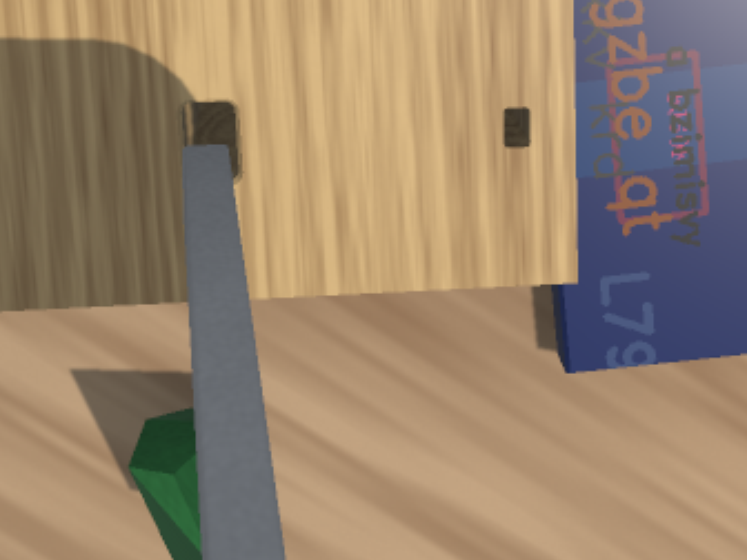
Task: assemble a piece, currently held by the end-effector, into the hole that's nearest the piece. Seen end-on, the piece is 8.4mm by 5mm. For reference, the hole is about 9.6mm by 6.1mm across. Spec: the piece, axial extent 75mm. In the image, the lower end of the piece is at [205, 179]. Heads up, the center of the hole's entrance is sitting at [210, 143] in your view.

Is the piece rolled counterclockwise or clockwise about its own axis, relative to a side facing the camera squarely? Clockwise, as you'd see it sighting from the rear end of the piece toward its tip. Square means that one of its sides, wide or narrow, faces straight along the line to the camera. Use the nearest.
clockwise
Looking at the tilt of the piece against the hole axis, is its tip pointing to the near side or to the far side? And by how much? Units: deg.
near side, 5 degrees
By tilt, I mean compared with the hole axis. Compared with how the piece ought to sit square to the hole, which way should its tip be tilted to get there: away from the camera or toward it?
Away from the camera
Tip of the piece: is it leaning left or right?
Left.
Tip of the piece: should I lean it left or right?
Right.
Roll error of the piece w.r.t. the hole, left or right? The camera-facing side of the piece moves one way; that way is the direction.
right
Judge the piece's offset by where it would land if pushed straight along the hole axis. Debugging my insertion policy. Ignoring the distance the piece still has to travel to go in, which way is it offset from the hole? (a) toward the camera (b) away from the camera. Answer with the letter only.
b
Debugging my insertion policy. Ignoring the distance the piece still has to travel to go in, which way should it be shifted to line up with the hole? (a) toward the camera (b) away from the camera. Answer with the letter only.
a
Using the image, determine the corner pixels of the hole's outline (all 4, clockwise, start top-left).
[180, 104], [234, 102], [239, 181], [186, 184]
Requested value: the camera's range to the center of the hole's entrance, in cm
12.9 cm
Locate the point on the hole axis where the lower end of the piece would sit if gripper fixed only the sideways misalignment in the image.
[205, 171]
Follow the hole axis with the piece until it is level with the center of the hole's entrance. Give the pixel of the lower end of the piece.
[209, 151]
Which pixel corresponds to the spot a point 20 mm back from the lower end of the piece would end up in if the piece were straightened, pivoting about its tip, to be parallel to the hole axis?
[191, 274]
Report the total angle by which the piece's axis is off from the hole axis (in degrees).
9 degrees
